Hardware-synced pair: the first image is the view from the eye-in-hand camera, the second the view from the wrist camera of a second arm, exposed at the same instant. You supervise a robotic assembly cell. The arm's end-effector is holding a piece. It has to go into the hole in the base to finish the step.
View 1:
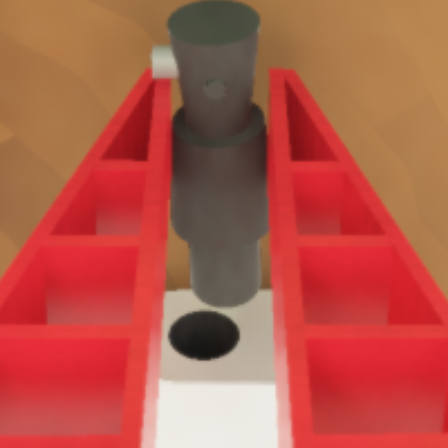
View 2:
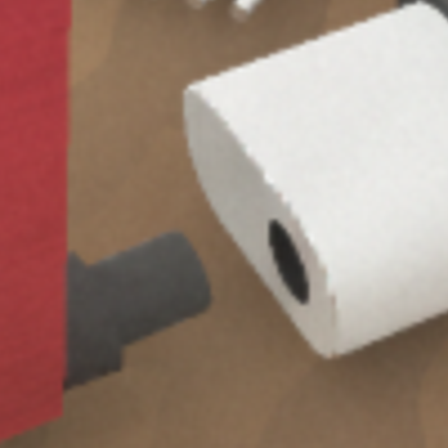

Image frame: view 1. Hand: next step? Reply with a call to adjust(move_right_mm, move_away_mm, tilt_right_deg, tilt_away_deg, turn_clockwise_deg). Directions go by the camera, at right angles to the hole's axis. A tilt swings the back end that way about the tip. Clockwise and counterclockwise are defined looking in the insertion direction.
adjust(-3.5, 1.7, 3, 0, 0)
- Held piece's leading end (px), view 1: (226, 285)
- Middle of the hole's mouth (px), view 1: (204, 334)
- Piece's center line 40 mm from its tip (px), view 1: (216, 71)
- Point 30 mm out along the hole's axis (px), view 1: (204, 185)
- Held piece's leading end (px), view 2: (191, 269)
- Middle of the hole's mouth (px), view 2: (288, 262)
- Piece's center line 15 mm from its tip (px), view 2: (85, 315)
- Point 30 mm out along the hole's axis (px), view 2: (72, 348)
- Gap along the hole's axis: 11.9 mm
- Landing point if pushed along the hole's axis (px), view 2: (275, 236)
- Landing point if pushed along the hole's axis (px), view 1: (225, 341)
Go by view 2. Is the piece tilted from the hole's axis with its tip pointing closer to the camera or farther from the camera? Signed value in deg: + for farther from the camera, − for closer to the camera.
2
